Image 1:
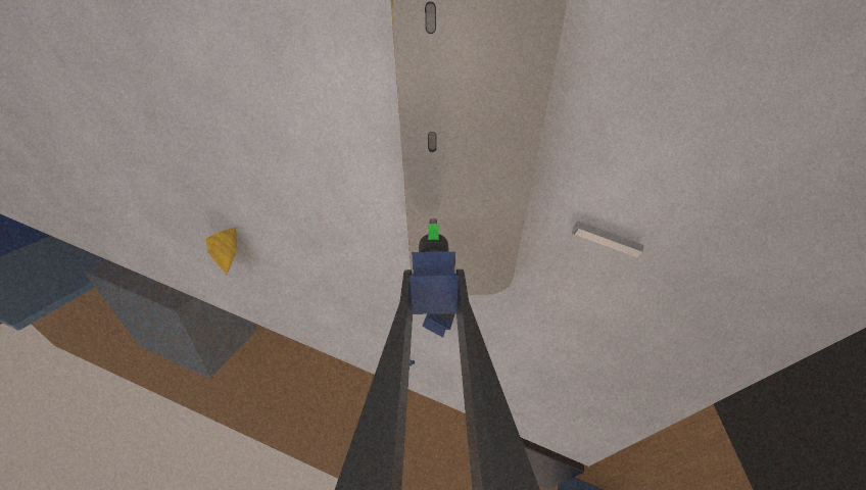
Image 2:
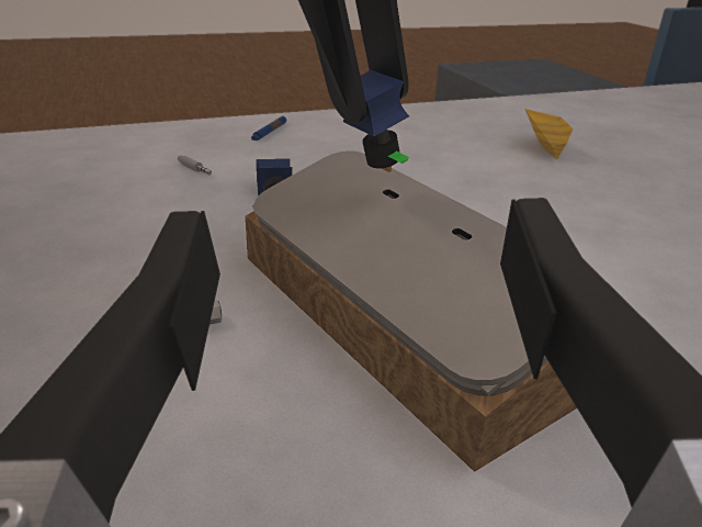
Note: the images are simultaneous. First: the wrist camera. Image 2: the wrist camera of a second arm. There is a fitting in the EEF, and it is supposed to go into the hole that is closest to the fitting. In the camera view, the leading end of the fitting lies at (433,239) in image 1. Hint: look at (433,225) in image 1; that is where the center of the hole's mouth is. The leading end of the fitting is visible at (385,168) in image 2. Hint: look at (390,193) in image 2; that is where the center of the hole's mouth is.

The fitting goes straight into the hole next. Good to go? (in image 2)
Yes. It's lined up and straight, so slide it straight in.
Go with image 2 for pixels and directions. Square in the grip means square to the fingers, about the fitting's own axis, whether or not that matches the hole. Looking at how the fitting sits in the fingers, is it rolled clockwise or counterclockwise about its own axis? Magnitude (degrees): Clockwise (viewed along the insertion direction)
0°
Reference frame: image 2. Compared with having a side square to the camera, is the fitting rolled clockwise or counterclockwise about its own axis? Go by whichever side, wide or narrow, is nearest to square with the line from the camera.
Counterclockwise
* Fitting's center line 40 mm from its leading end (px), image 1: (434,295)
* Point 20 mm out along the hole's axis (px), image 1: (433,246)
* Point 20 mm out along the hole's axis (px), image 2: (383,157)
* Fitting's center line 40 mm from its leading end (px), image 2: (368,86)
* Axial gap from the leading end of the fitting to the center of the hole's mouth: 13.8 mm
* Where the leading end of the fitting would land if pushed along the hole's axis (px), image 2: (390,193)
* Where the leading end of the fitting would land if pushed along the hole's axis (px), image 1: (433,225)
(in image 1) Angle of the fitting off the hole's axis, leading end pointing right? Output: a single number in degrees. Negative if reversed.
0
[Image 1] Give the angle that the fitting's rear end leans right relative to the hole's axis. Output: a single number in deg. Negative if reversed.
0
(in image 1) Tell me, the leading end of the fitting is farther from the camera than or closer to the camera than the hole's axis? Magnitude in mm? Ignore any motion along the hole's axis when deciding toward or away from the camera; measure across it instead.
0.0 mm
